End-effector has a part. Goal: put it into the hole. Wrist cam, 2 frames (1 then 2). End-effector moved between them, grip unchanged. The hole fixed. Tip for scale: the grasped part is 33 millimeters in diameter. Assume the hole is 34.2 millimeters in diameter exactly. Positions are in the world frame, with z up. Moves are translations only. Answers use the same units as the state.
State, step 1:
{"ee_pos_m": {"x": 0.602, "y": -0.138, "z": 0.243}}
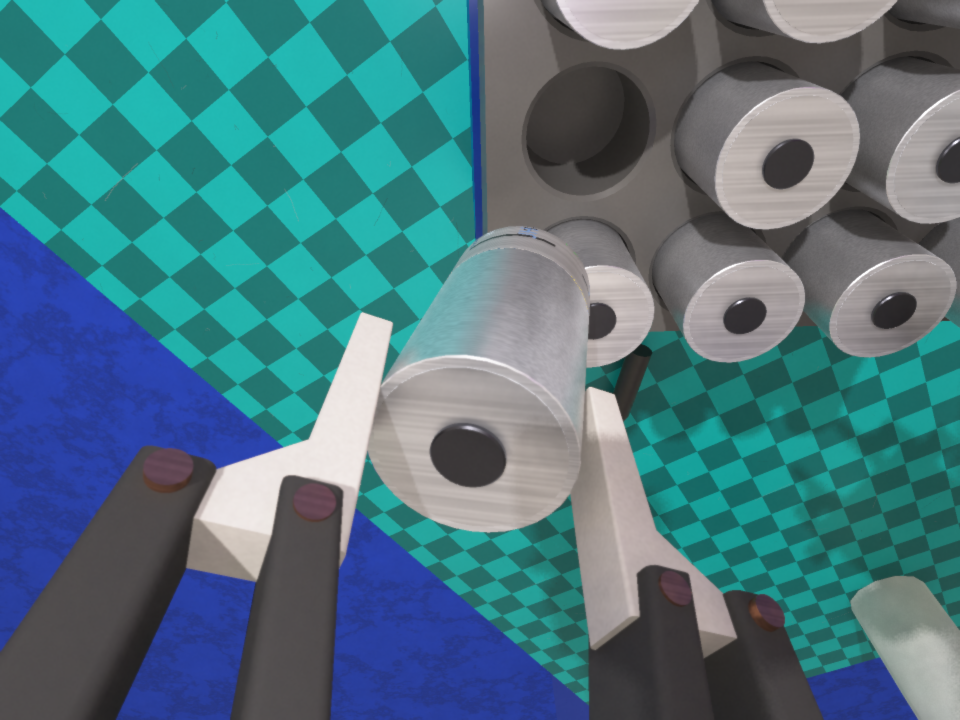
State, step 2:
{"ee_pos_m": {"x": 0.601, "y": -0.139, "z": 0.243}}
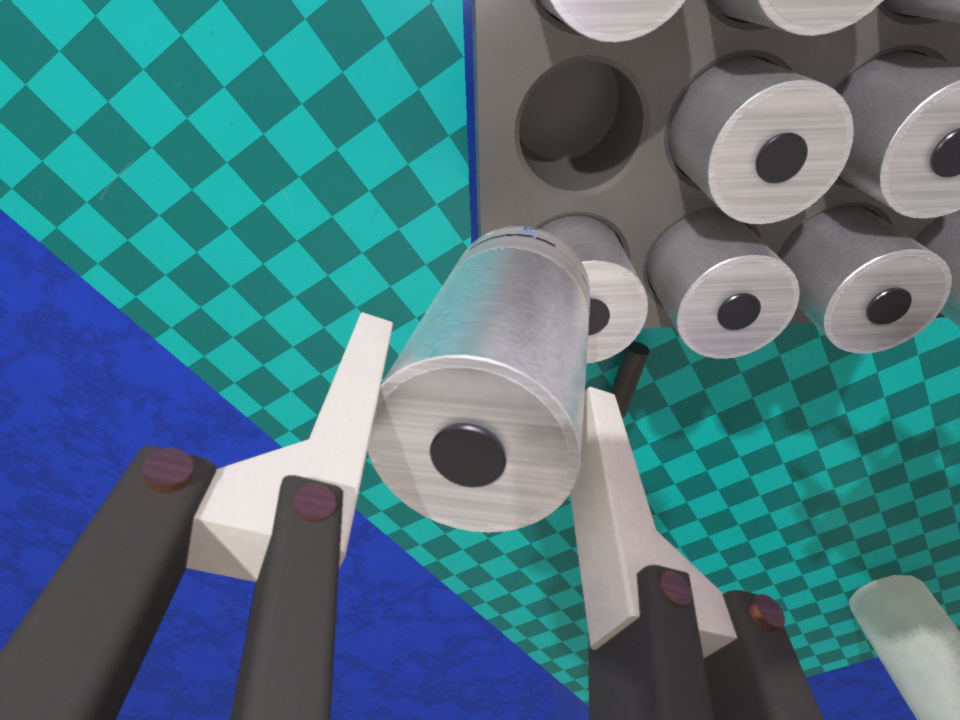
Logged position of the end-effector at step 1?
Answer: {"x": 0.602, "y": -0.138, "z": 0.243}
